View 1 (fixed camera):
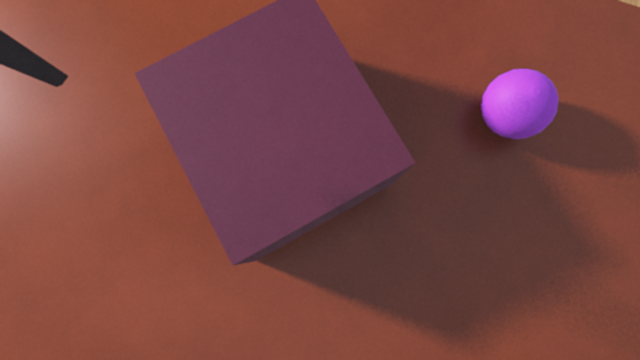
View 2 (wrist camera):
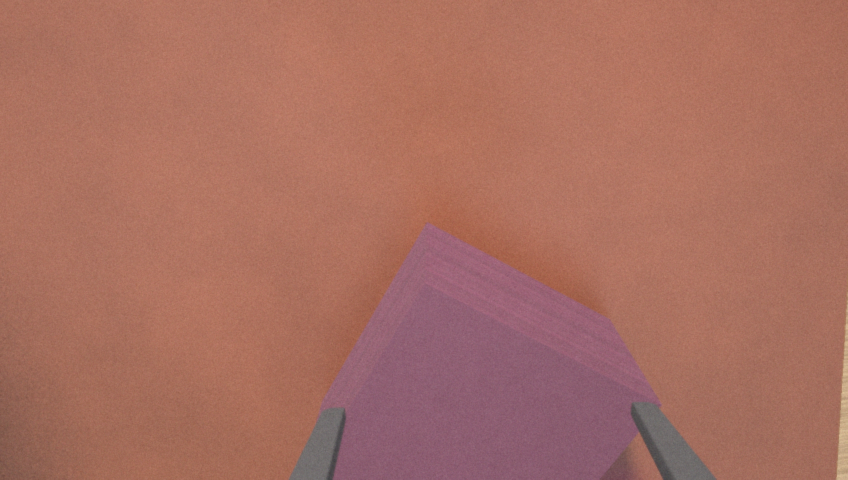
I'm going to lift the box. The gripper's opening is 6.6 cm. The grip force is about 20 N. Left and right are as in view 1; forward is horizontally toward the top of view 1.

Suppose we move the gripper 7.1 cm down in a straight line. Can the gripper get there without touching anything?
Yes.
